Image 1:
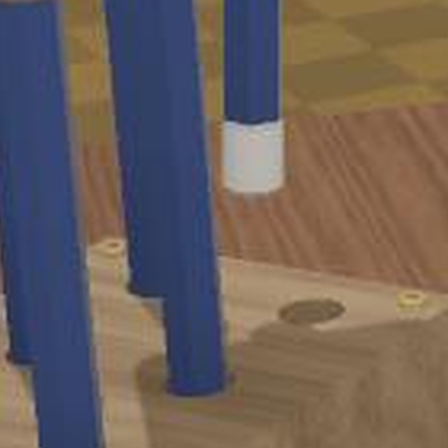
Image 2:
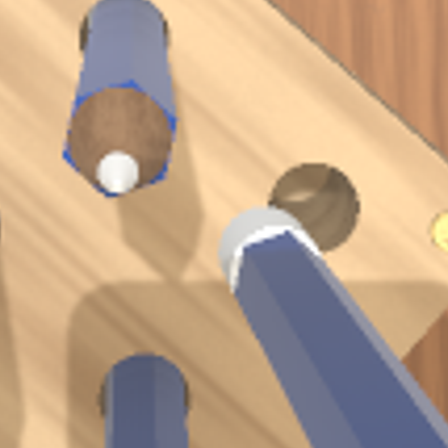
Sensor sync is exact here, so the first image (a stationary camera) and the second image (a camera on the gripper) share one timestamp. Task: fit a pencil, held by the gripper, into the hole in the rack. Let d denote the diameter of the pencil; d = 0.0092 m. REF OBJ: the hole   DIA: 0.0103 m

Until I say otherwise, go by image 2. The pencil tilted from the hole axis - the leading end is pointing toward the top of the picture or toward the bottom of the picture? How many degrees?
0°

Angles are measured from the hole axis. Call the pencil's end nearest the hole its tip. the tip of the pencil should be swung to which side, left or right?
right

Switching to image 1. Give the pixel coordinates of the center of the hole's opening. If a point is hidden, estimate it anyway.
[311, 311]

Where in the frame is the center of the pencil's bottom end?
[252, 188]

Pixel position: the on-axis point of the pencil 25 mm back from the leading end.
[252, 30]

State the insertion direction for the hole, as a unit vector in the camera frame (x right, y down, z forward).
[0.01, 0.95, 0.30]

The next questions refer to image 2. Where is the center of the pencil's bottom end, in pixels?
[262, 250]

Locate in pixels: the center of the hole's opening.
[313, 208]

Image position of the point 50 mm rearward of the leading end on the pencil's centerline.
[359, 404]

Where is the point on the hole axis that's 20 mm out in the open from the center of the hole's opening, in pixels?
[333, 248]

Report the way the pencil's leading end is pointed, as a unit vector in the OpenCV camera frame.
[-0.07, 0.03, 1.00]

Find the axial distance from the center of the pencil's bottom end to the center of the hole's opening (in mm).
21.2 mm

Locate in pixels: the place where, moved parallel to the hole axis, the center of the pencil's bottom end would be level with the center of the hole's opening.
[249, 207]

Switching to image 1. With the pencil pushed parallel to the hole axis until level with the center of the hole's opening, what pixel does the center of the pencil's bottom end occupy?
[263, 317]
